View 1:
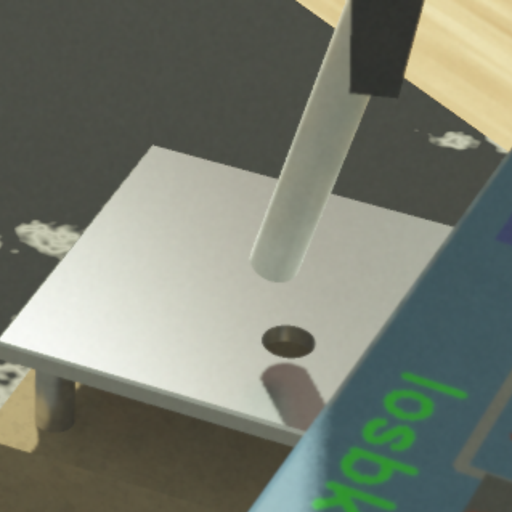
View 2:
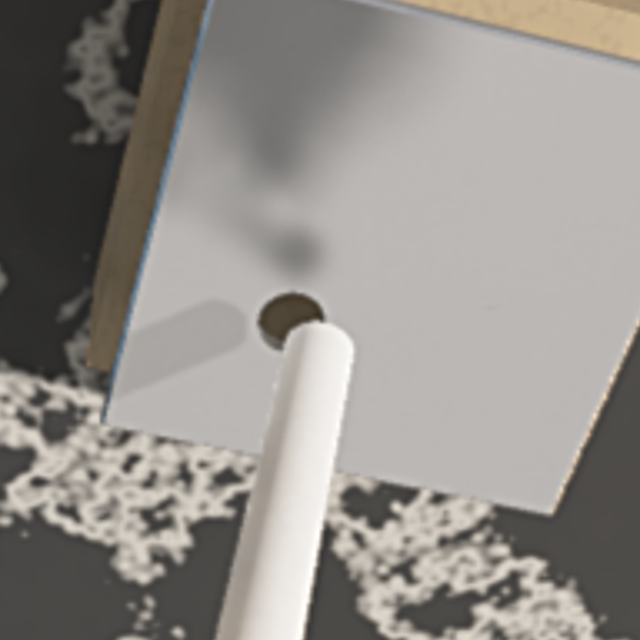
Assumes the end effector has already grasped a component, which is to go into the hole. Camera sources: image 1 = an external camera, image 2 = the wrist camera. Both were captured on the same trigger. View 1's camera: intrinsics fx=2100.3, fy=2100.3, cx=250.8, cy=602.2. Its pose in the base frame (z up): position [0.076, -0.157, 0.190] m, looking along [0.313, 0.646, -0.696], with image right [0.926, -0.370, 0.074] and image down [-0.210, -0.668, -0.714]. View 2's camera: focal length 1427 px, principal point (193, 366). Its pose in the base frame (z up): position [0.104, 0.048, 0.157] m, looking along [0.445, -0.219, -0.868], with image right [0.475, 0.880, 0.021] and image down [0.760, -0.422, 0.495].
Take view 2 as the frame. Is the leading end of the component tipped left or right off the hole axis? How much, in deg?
15° right

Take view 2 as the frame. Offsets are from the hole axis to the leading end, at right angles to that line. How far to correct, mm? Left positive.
2.3 mm

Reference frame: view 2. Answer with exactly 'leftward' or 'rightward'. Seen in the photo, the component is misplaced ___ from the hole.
rightward

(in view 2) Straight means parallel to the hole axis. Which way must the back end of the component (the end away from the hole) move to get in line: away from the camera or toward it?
Toward it

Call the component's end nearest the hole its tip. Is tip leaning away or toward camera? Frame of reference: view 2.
toward

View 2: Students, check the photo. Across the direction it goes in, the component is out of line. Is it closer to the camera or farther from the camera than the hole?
Closer

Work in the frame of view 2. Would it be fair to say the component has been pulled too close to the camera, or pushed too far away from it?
pulled
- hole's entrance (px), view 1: (288, 341)
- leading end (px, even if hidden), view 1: (272, 266)
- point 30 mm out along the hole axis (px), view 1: (311, 126)
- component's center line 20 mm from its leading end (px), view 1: (318, 151)
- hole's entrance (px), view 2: (291, 322)
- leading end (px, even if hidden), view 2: (320, 343)
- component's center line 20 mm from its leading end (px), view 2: (287, 502)
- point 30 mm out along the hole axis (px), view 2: (322, 501)
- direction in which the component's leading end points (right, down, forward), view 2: [0.20, -0.65, 0.73]
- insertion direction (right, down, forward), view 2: [-0.02, -0.50, 0.87]
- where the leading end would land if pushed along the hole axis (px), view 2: (310, 296)
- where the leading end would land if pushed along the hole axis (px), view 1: (266, 329)

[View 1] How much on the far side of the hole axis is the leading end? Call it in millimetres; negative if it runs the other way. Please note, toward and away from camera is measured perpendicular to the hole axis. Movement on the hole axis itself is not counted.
1.9

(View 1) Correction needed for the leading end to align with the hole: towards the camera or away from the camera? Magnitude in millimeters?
1.9 mm towards
